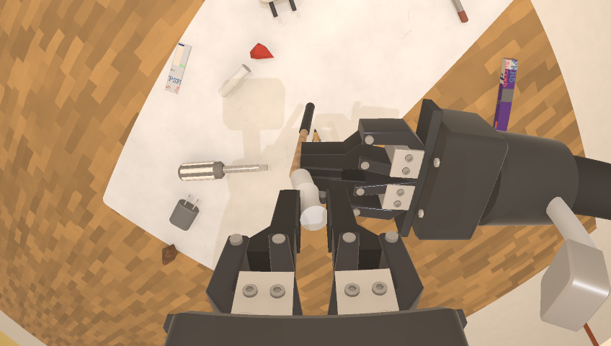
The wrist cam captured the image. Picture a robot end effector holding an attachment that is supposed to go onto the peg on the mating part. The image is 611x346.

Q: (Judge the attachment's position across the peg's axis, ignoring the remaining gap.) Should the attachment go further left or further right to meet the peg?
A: left

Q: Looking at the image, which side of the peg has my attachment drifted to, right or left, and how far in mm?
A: Right, 4 mm

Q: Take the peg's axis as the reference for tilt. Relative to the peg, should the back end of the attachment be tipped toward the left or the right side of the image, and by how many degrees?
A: Toward the left side, 13 degrees

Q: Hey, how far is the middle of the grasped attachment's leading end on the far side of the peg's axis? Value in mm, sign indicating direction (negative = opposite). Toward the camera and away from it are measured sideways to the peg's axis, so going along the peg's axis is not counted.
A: -2

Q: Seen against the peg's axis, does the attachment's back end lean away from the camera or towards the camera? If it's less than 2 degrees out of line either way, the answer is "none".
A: Towards
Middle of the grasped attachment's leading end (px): (300,177)
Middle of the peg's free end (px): (293,176)
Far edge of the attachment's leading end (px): (298,186)
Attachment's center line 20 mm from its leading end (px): (306,195)
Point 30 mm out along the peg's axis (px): (286,210)
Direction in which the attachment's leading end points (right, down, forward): [-0.16, -0.41, 0.90]
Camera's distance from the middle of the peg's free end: 17.2 cm
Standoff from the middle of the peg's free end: 3 mm
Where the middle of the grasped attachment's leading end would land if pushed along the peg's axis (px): (301,174)
